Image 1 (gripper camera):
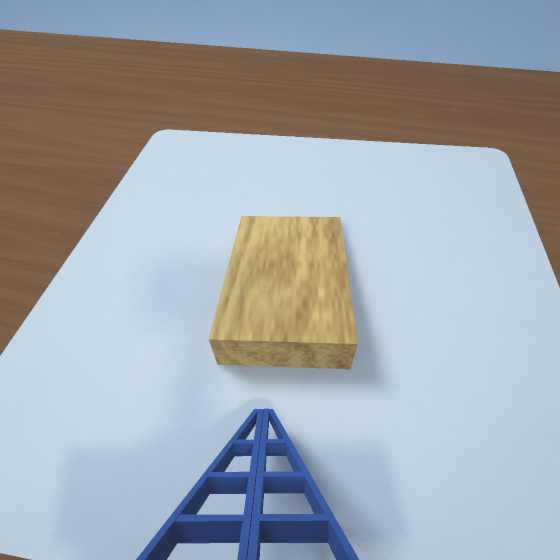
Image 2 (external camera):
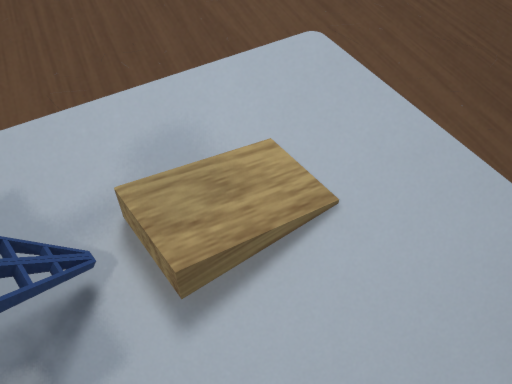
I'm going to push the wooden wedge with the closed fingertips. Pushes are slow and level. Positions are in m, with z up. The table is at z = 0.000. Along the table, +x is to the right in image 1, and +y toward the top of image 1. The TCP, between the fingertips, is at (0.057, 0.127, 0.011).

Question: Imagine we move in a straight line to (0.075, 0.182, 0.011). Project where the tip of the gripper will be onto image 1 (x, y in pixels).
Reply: (305, 293)

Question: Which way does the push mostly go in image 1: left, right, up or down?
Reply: up

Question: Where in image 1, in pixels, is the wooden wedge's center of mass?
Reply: (286, 292)

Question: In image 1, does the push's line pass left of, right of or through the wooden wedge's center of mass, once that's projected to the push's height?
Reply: Right of it

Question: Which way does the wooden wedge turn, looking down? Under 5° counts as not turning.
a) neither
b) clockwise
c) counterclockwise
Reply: c
